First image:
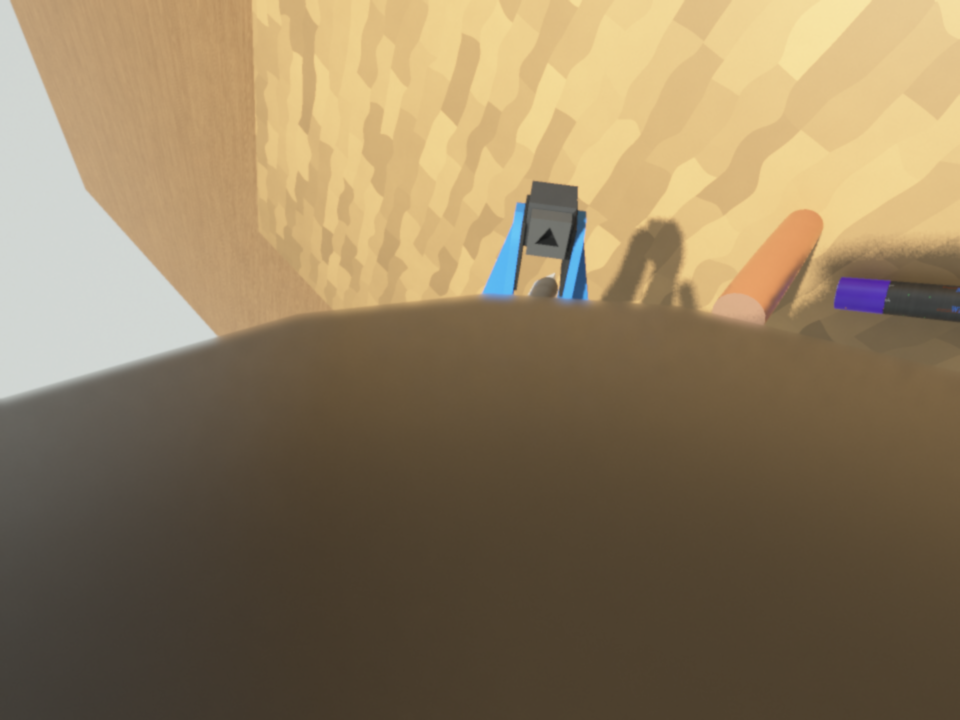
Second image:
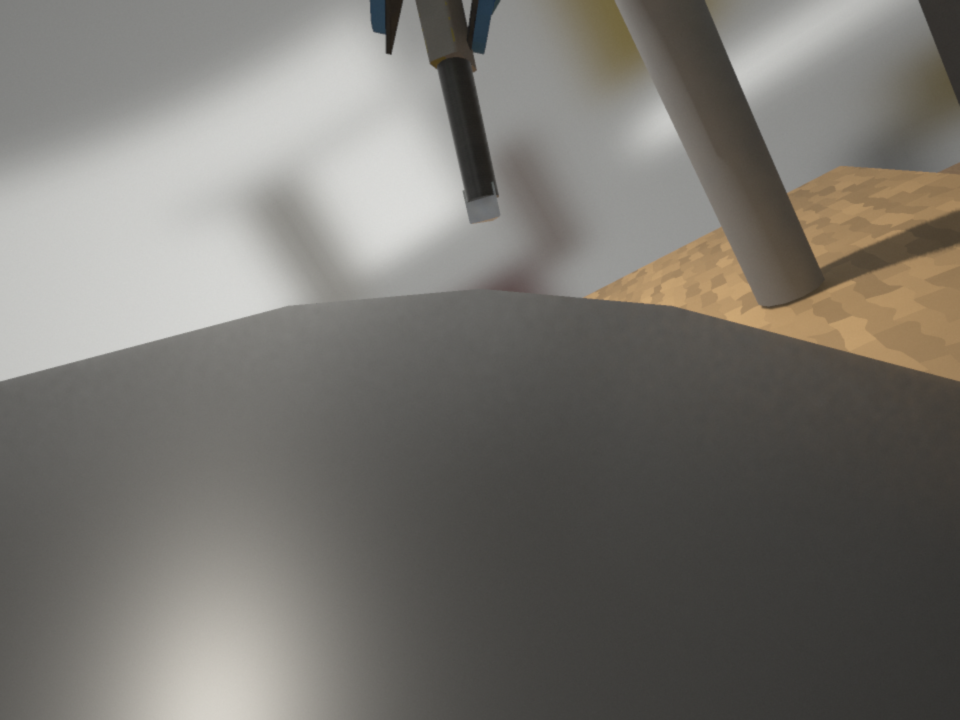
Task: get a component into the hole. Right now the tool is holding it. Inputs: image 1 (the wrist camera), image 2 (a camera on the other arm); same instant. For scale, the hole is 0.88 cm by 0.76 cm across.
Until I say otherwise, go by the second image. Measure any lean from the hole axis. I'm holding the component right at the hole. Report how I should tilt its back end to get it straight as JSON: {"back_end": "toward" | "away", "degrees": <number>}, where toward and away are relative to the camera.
{"back_end": "toward", "degrees": 3.2}

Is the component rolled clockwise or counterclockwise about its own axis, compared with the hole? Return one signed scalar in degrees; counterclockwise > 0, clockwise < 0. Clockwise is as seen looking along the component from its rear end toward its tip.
-17.5

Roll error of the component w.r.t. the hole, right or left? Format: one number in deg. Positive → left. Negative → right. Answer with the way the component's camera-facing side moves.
17.5

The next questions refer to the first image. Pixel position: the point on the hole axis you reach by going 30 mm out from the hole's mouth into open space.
x=541, y=293

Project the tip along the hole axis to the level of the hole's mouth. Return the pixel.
x=553, y=240

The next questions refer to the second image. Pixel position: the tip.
x=487, y=220

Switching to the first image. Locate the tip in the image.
x=549, y=282

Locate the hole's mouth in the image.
x=547, y=239

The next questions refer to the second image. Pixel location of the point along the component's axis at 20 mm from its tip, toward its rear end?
x=469, y=136

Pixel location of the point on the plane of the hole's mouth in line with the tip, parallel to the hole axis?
x=487, y=315

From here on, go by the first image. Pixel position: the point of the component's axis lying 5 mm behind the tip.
x=544, y=290

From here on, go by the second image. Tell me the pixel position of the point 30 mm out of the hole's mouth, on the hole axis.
x=480, y=193

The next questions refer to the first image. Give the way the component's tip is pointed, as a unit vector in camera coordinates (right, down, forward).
[0.37, -0.64, 0.67]

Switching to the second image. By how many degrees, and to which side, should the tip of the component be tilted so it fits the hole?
12.9° to the left

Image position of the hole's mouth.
x=480, y=315

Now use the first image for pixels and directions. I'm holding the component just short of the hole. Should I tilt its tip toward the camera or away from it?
Toward the camera.
